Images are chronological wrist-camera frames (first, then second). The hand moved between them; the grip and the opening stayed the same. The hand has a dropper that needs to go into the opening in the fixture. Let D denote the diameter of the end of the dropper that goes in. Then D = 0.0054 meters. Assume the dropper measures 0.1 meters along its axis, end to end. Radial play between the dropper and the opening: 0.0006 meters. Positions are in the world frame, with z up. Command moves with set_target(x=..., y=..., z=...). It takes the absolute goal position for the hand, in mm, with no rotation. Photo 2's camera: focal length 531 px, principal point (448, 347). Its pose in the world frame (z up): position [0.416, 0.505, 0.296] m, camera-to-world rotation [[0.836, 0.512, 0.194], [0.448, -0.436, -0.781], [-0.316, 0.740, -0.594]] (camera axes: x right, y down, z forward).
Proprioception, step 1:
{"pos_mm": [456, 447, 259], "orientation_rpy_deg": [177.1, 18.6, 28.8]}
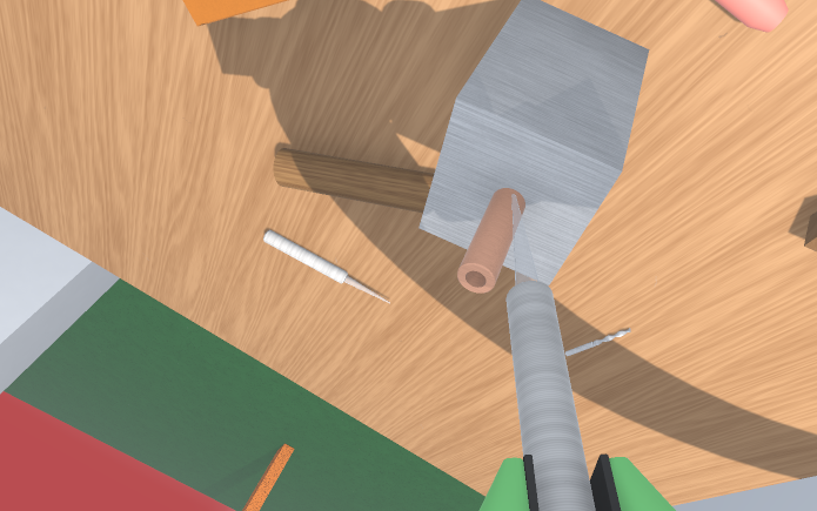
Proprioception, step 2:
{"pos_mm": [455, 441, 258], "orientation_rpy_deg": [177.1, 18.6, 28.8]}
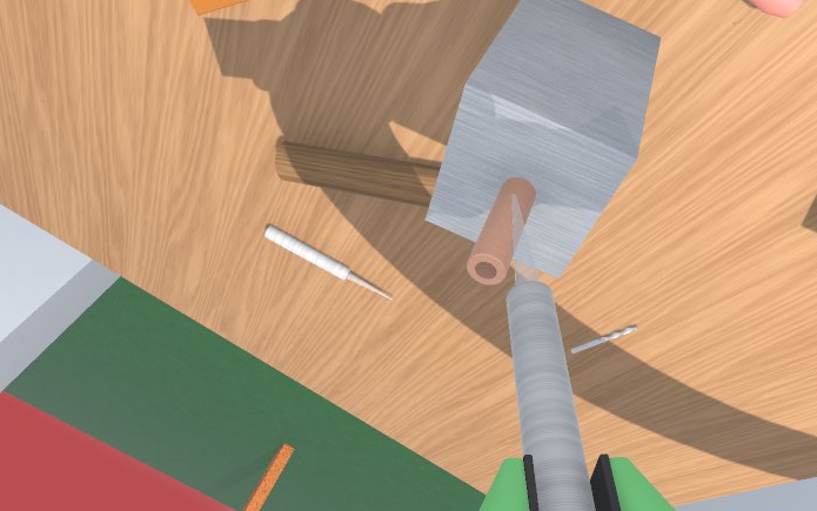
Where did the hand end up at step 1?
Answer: [456, 447, 259]
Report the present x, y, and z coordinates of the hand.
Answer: [455, 441, 258]
